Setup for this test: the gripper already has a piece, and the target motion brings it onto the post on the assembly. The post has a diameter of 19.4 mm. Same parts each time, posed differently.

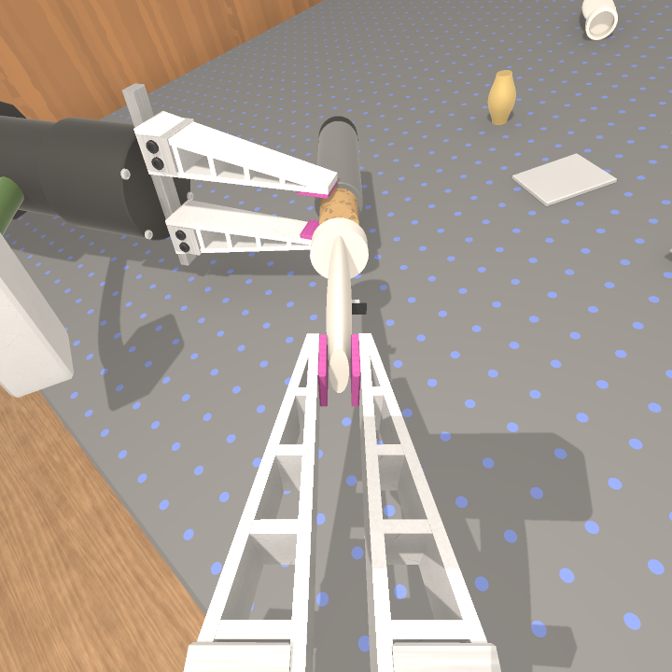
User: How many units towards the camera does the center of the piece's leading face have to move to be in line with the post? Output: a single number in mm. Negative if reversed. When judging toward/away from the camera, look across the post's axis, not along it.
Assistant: -4
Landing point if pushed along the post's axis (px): (338, 218)

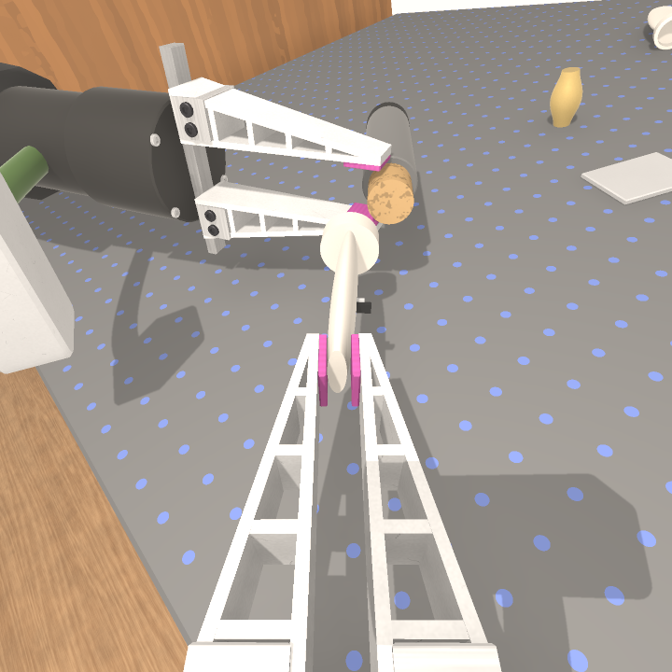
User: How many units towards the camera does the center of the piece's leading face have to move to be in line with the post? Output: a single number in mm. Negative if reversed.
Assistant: 15
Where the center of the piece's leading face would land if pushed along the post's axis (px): (351, 234)

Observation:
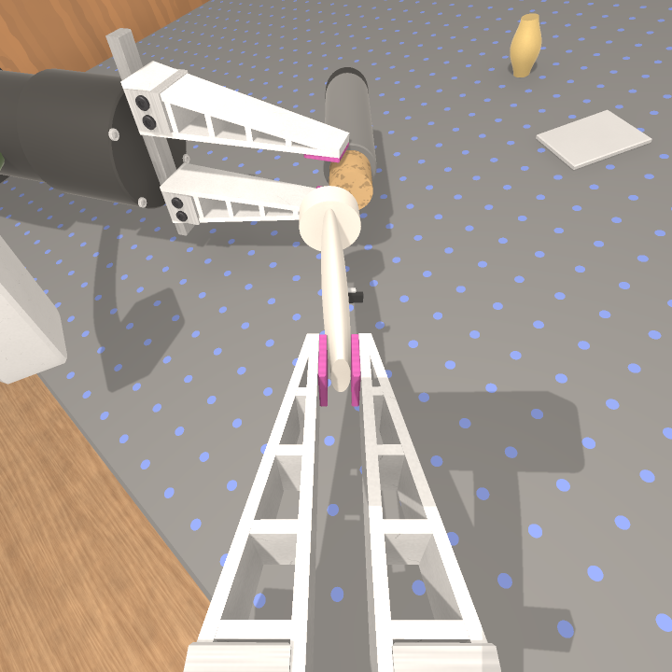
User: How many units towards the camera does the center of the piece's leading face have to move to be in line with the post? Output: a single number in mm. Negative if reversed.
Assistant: -1
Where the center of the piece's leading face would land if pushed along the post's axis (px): (329, 191)

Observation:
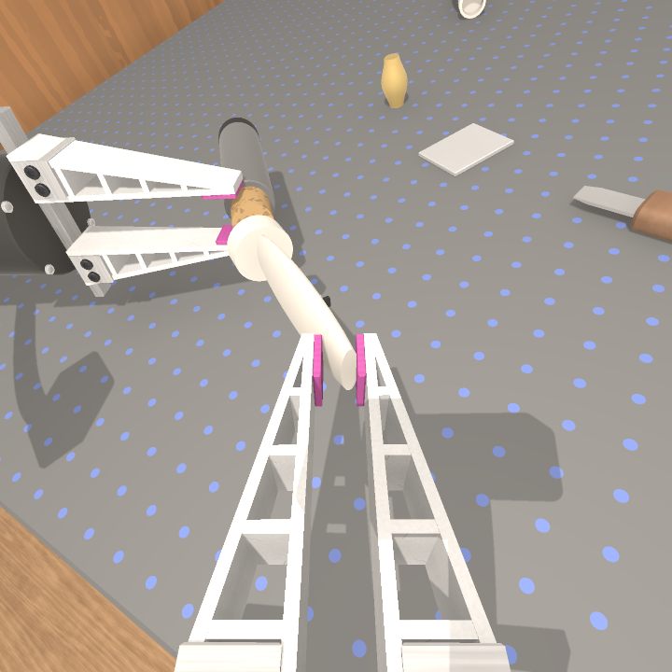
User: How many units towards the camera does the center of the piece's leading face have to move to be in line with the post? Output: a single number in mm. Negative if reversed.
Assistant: -4
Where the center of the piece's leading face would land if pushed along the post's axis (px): (251, 216)

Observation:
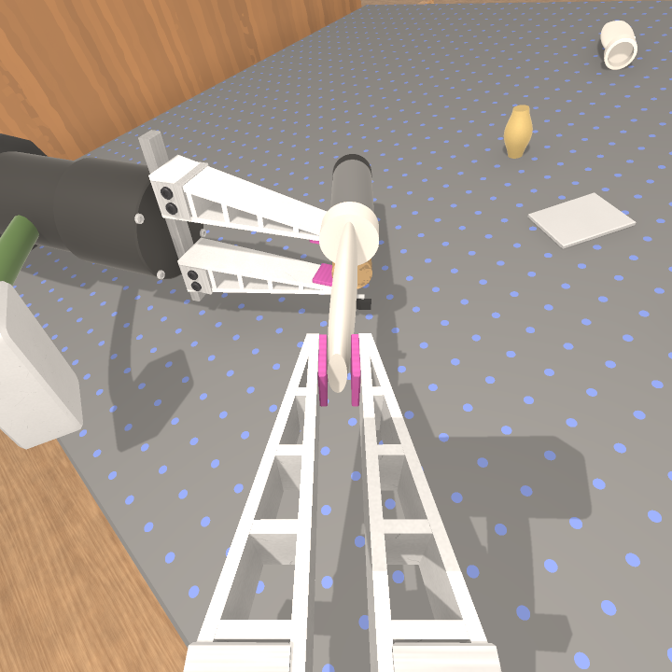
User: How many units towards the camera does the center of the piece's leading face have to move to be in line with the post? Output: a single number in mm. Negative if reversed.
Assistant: -26
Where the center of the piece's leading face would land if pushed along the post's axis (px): (350, 224)

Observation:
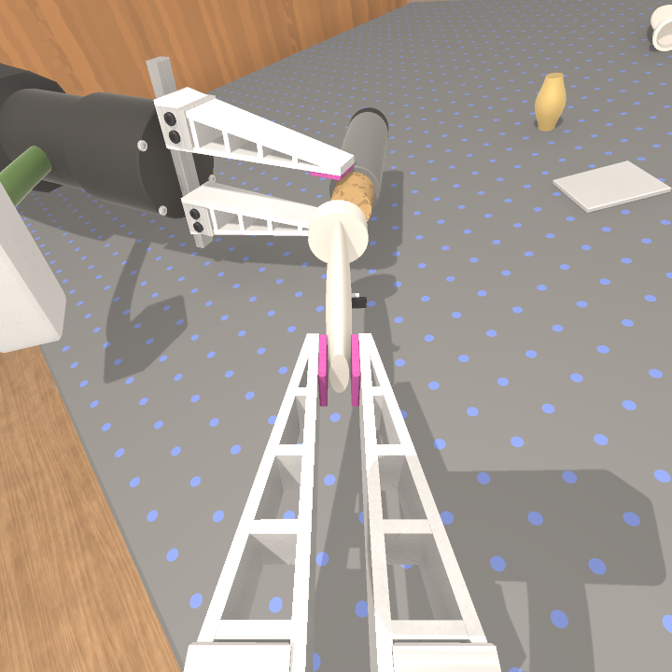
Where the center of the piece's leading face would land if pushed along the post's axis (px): (342, 207)

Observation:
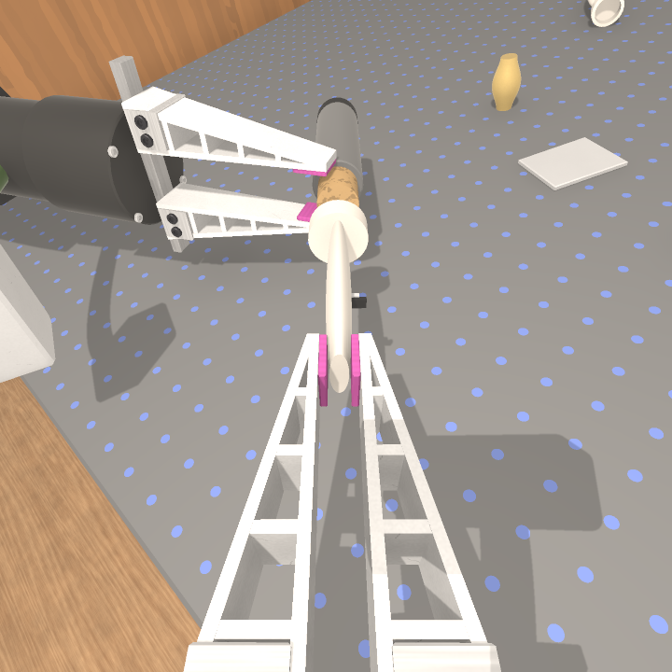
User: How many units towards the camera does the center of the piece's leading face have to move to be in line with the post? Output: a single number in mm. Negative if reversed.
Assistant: 0
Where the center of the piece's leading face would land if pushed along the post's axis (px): (337, 204)

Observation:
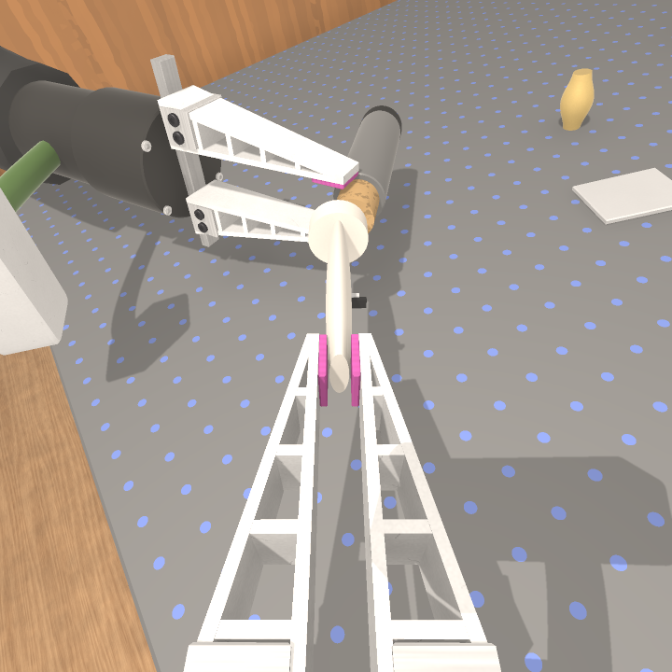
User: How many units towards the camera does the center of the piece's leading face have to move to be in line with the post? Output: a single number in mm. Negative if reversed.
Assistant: 0
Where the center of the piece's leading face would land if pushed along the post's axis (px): (342, 215)
